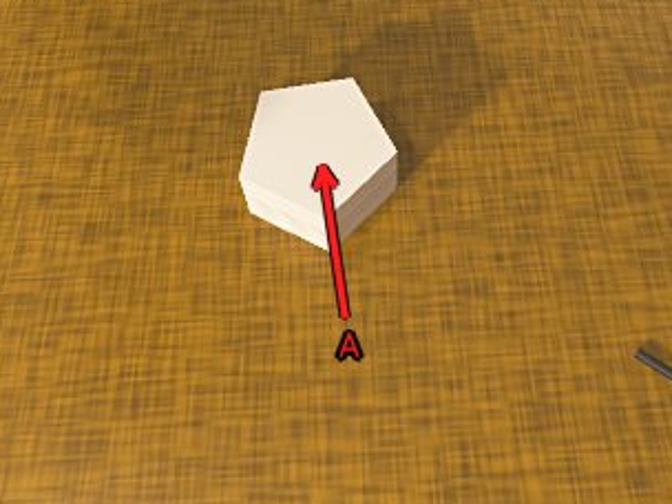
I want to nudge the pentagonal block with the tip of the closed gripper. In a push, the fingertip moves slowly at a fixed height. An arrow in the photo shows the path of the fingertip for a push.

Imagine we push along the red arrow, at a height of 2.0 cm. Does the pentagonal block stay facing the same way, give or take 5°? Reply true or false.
true

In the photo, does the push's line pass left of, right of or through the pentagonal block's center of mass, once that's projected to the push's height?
Through it

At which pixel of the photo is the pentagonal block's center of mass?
[318, 161]

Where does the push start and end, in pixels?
From [344, 315] to [322, 168]
